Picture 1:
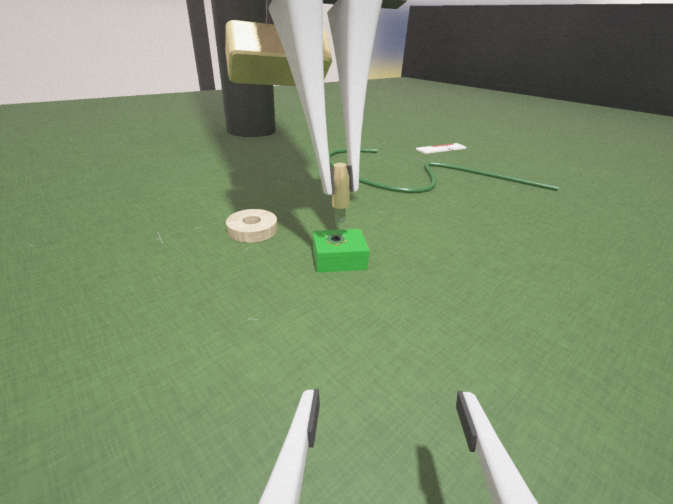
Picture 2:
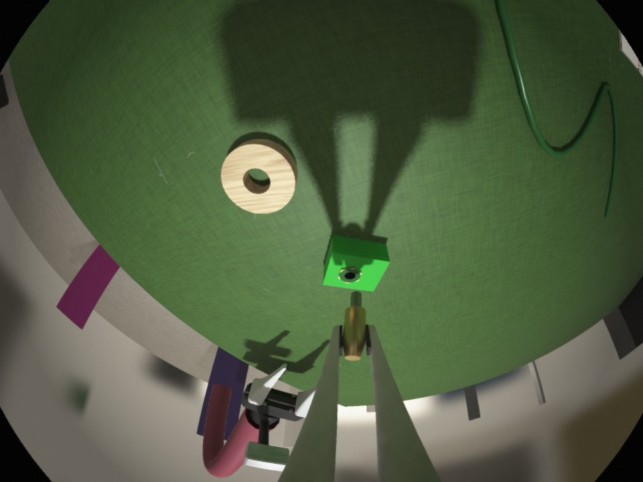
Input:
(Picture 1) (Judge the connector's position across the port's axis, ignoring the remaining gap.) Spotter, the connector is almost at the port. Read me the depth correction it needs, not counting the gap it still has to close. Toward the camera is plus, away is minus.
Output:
+1 mm
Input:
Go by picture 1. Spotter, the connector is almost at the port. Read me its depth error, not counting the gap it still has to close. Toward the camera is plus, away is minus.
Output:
-1 mm
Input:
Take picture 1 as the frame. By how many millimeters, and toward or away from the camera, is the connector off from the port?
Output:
1 mm away from the camera.
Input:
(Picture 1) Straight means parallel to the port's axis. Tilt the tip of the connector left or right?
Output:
Left
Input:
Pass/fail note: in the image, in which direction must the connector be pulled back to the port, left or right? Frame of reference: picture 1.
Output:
Left
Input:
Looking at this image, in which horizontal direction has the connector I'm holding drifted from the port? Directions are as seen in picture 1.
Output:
To the right.
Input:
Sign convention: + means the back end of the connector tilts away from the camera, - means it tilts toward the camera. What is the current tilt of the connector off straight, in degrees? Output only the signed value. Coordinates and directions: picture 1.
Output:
-1.9
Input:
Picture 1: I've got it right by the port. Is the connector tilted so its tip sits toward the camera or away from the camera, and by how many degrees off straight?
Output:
Tip away from the camera, 1.9°
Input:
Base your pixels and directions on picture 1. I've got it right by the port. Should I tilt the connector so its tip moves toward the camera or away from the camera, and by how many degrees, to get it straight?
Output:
Tip toward the camera, 1.9°
